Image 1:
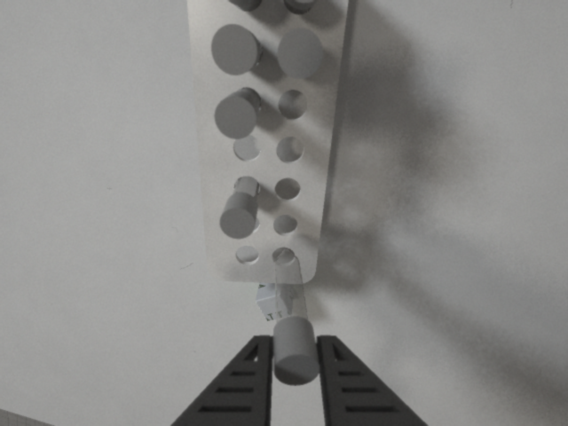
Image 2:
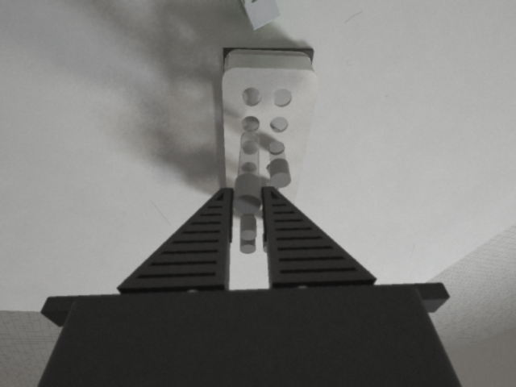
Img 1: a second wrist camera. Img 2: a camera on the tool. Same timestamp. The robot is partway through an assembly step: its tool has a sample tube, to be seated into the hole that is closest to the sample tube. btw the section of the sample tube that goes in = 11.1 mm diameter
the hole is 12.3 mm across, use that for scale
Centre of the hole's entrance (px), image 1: [285, 225]
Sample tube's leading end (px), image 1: [286, 251]
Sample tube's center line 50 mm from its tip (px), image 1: [293, 337]
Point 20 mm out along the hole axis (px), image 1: [285, 247]
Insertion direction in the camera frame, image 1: [0.00, -0.45, 0.89]
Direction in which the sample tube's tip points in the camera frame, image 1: [-0.04, -0.44, 0.90]
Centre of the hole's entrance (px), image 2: [250, 124]
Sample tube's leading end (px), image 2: [250, 129]
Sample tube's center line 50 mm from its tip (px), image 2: [247, 186]
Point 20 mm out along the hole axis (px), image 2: [251, 141]
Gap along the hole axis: 15.3 mm
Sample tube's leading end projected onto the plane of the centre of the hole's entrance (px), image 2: [250, 116]
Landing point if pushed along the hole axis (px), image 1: [285, 234]

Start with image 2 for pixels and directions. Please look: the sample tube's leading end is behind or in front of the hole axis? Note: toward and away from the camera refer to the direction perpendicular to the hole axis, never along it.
In front

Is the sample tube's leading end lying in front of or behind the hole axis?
In front

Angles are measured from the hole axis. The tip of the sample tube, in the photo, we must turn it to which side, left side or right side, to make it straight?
left

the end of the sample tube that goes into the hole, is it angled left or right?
right
